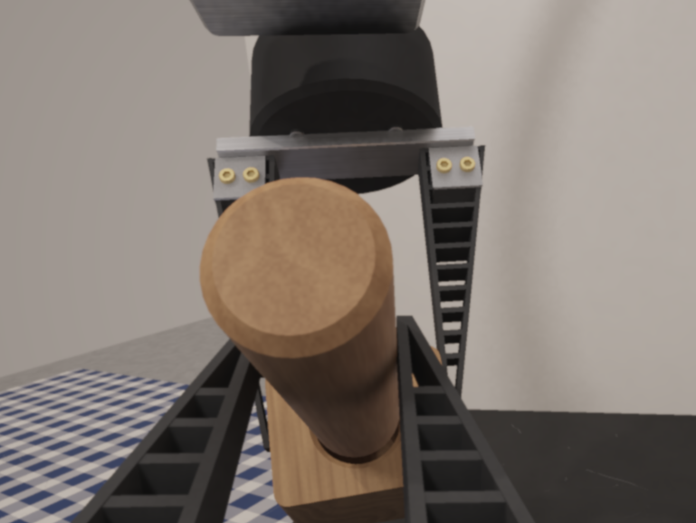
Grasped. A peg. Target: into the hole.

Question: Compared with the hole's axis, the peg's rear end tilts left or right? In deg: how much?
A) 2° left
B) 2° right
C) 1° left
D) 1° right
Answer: A
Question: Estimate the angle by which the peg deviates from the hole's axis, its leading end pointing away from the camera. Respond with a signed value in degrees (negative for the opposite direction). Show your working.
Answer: If it were straight, the peg would be seen about 16° from end-on
It's seen about 10° from end-on
Its rear end leans 16 - 10 = 6° towards the camera, so its leading end points away from the camera
So: 6
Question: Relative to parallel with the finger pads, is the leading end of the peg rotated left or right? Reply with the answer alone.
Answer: right
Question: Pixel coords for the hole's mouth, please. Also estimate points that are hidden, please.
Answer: (357, 418)
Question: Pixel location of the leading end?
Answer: (355, 412)
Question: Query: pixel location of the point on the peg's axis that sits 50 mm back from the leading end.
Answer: (338, 367)
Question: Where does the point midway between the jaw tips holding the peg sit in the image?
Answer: (331, 333)
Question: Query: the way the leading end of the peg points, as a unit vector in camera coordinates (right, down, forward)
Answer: [0.01, 0.39, 0.92]
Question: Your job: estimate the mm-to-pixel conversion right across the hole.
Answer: 3.8
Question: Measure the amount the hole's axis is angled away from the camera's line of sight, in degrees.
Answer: 16°
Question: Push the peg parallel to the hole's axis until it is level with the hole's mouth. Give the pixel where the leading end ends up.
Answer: (356, 419)
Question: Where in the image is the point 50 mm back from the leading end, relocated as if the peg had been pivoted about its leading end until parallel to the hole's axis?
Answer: (345, 340)
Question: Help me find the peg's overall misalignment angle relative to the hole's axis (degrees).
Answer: 7°
